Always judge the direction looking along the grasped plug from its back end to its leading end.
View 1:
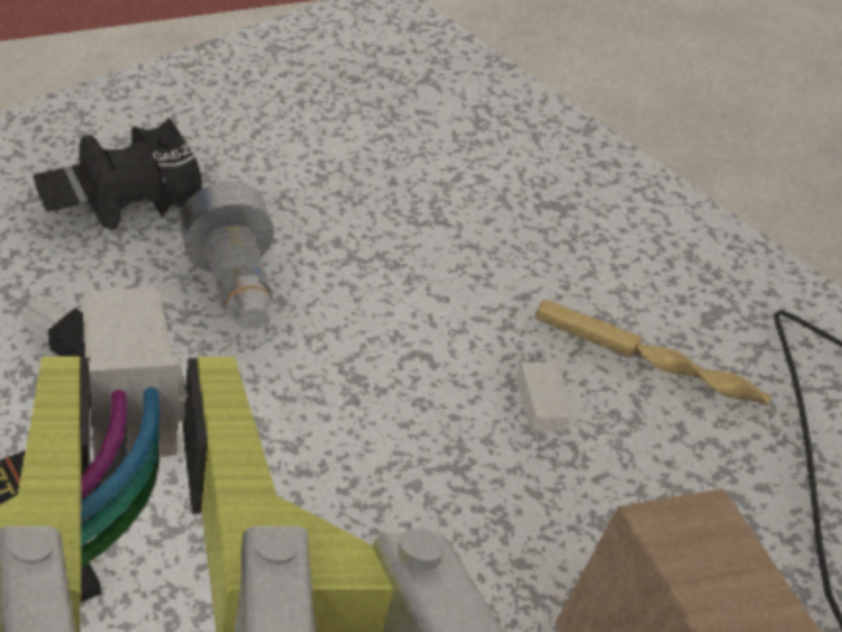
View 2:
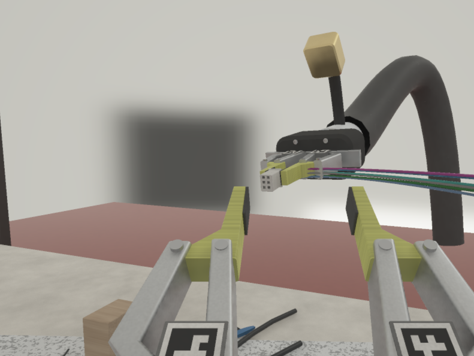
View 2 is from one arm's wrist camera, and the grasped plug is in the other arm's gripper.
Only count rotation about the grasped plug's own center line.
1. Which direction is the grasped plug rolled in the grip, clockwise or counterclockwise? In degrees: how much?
2.3° counterclockwise
